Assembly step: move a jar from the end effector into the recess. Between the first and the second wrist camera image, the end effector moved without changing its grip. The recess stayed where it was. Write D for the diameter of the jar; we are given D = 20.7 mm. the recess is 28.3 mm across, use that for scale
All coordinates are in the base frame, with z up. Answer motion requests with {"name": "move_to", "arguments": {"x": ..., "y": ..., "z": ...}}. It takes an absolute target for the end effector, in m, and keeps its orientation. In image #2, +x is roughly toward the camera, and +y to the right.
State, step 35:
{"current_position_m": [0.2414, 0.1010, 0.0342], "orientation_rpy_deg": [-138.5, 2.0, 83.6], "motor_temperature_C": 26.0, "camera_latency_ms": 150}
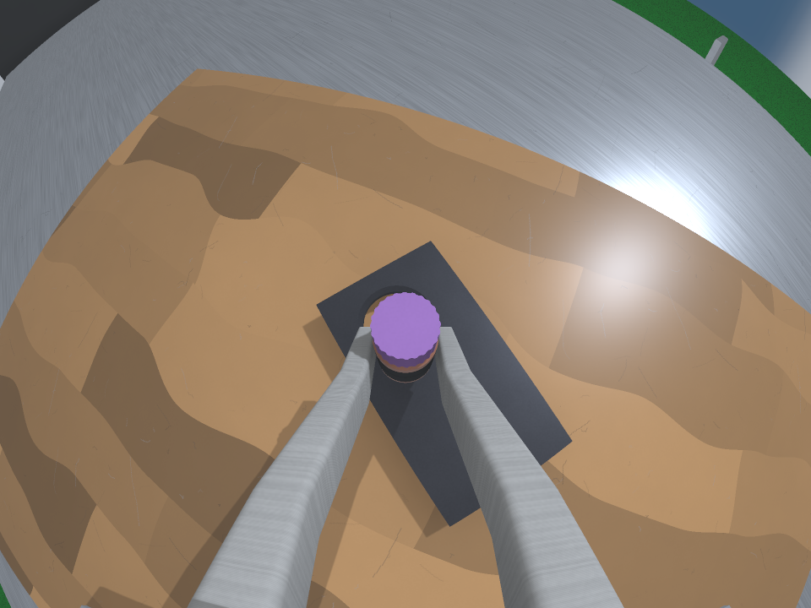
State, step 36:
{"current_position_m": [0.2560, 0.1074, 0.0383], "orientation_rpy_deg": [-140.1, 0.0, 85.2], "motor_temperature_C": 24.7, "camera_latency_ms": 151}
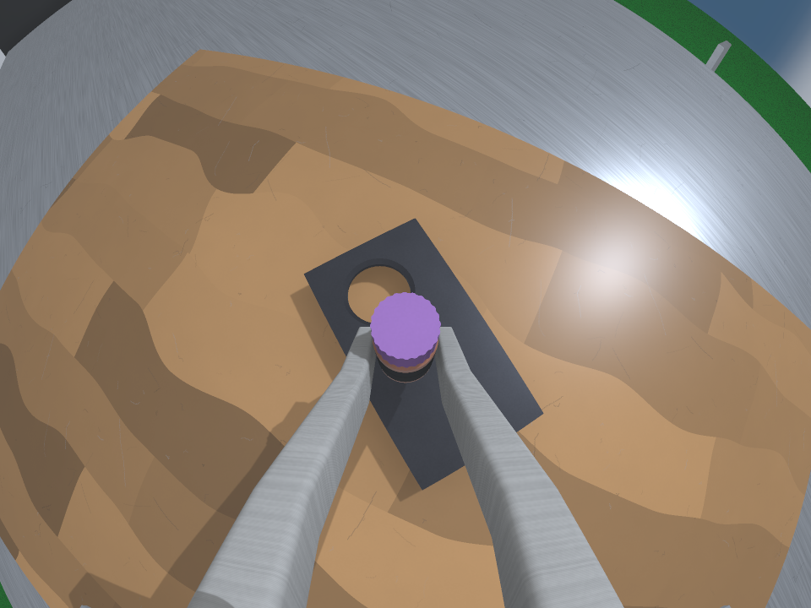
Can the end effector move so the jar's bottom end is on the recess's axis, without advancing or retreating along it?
{"name": "move_to", "arguments": {"x": 0.2235, "y": 0.0983, "z": 0.0383}}
